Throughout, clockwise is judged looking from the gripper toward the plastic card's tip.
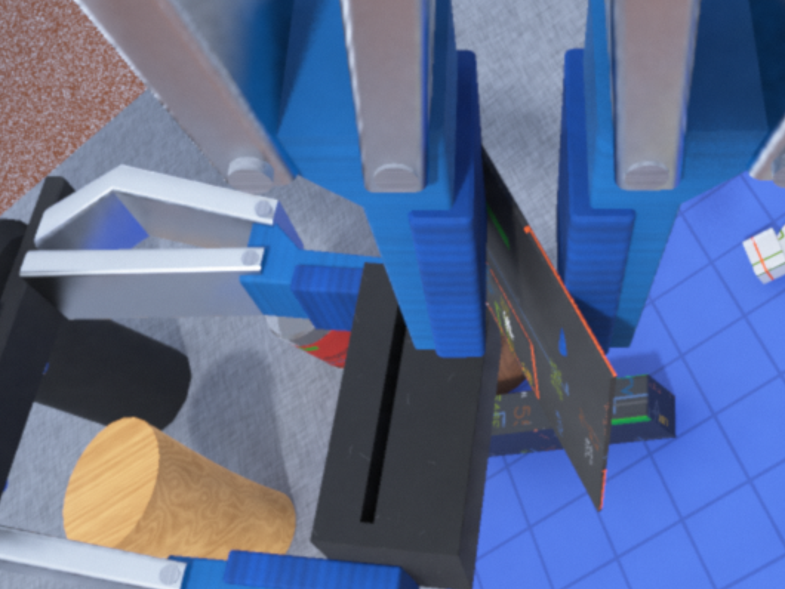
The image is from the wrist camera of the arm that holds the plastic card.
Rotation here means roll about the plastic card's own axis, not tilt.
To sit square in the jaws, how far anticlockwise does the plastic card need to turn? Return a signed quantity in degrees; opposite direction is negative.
-26
